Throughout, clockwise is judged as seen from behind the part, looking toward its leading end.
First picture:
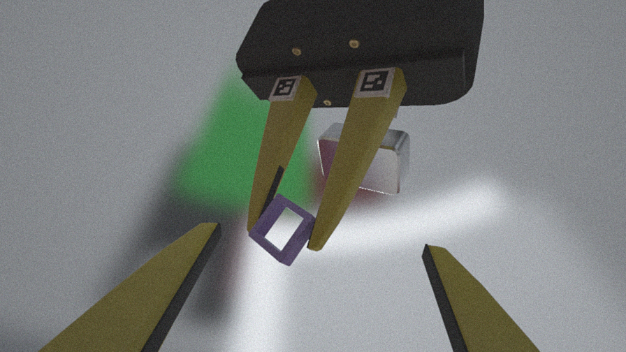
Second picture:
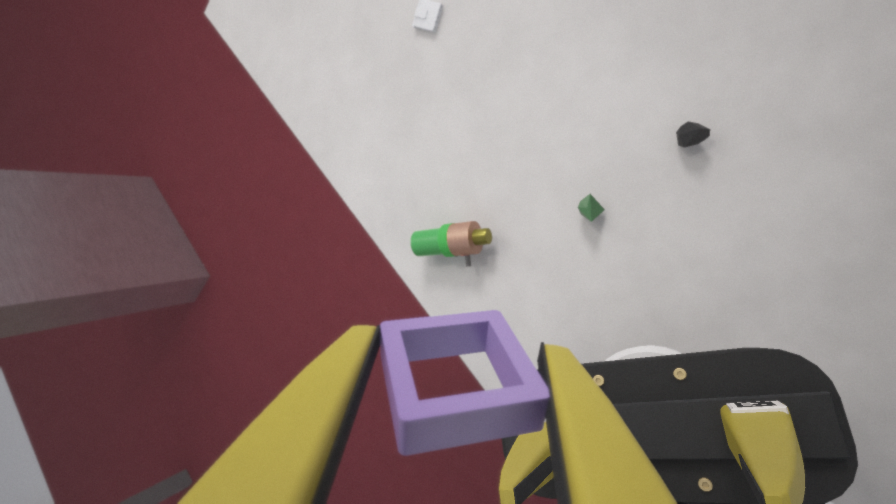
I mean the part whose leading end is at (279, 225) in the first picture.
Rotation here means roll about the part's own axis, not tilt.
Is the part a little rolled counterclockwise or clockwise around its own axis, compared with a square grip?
counterclockwise
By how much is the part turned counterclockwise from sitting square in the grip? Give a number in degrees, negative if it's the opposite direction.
+19
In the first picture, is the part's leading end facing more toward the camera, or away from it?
toward
